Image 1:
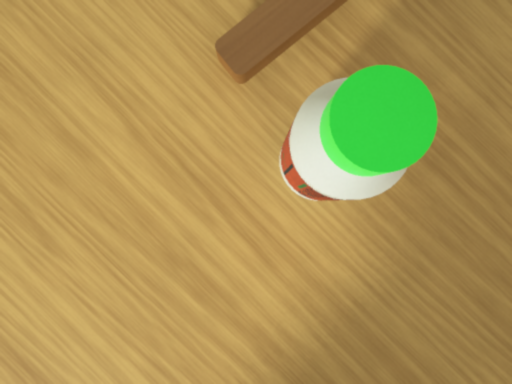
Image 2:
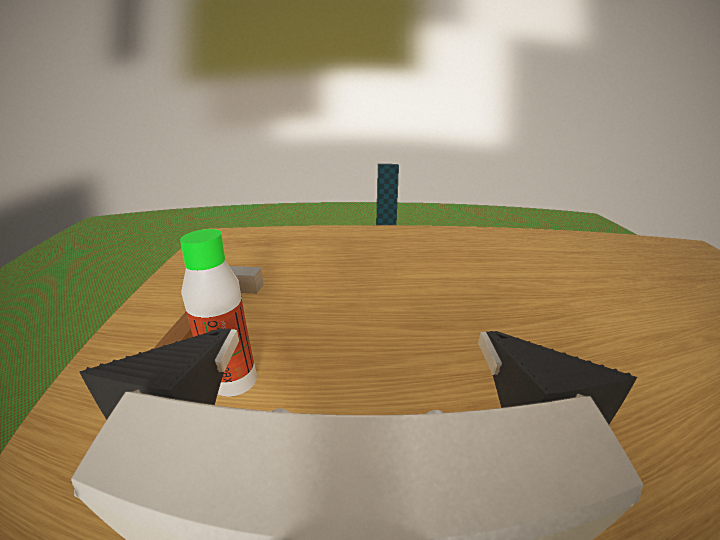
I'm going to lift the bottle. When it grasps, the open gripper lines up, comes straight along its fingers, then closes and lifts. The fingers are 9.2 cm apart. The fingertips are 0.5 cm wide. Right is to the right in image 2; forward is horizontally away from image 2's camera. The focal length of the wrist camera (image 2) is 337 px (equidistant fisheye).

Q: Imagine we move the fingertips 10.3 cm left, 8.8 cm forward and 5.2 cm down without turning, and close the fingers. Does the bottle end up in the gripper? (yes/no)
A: yes

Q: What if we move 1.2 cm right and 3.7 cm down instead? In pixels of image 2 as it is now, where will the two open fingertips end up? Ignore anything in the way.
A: [281, 403] and [486, 401]

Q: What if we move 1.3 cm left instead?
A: [209, 333] and [447, 338]

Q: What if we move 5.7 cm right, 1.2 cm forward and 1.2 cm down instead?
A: [383, 345] and [572, 336]

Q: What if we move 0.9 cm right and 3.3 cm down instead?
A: [272, 396] and [481, 395]

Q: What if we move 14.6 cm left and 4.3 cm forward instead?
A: [64, 278] and [171, 281]

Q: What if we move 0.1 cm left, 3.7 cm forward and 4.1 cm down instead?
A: [270, 355] and [441, 357]

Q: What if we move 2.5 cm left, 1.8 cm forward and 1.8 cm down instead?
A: [208, 341] and [406, 347]

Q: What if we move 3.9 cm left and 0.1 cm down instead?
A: [155, 330] and [376, 341]
